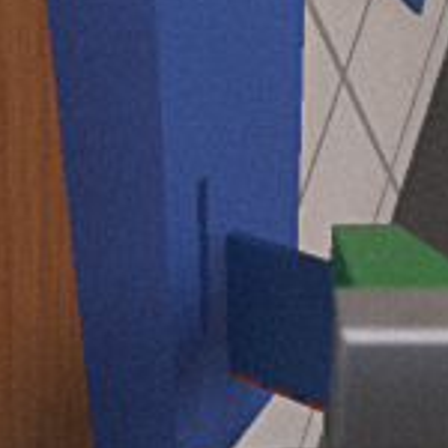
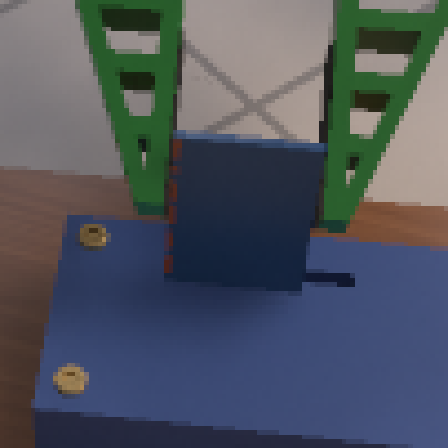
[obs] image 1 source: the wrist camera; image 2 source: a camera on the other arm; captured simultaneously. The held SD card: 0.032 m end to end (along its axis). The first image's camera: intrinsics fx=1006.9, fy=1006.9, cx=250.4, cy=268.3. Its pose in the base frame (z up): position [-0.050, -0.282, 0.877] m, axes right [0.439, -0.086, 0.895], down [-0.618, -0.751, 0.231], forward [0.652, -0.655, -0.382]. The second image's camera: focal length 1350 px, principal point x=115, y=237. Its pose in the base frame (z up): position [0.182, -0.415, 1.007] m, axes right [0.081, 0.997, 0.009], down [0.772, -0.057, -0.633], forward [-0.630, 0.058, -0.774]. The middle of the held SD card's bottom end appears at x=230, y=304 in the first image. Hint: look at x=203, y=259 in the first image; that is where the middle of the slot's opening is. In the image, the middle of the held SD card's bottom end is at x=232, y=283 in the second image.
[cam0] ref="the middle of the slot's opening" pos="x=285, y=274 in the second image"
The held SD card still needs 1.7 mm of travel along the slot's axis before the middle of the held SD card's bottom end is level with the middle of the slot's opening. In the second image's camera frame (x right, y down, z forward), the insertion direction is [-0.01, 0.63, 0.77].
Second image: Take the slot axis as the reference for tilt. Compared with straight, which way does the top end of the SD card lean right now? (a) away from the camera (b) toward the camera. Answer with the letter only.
a

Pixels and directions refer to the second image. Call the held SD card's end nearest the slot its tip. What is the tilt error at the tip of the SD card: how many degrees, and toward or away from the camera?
7° toward the camera

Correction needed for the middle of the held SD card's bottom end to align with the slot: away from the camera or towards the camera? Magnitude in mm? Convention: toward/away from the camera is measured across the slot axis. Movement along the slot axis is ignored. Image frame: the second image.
5.1 mm away

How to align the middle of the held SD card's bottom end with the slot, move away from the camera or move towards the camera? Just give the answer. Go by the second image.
away

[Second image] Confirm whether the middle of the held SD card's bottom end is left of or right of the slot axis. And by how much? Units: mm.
9.1 mm left
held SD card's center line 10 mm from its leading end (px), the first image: x=288, y=325
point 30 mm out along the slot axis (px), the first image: x=411, y=313
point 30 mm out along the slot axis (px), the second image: x=305, y=159
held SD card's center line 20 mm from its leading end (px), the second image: x=242, y=197
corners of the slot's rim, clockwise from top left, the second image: x=217, y=261, x=355, y=274, x=355, y=287, x=216, y=274
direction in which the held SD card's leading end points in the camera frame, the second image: [-0.03, 0.73, 0.69]
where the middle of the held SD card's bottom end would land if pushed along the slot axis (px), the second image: x=231, y=289
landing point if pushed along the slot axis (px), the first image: x=220, y=301

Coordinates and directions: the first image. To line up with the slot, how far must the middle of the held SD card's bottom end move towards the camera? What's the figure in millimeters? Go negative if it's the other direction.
9.0

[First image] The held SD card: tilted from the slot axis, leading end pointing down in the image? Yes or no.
no

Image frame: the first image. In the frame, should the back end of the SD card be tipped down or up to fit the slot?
up
